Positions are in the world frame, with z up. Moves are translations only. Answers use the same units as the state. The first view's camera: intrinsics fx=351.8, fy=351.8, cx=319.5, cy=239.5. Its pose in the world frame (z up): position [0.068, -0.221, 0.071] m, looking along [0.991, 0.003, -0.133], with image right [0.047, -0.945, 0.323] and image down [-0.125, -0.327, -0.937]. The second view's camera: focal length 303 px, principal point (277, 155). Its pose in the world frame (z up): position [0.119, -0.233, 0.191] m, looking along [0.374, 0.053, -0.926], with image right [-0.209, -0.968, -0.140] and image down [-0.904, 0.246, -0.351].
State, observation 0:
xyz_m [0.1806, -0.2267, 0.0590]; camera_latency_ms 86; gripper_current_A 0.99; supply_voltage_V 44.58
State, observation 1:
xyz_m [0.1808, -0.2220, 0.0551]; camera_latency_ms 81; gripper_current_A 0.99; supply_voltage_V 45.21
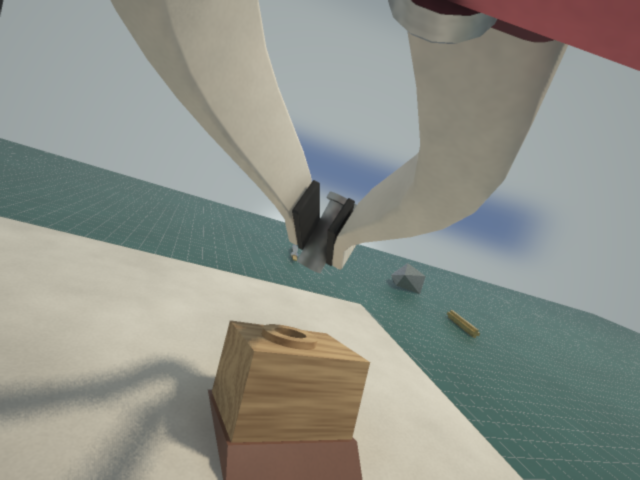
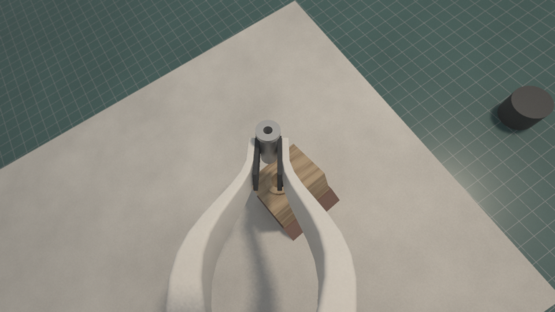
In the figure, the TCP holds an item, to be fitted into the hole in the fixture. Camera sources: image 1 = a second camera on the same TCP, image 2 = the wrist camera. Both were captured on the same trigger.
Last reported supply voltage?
45.21 V

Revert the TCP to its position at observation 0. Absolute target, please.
[0.1806, -0.2267, 0.0590]
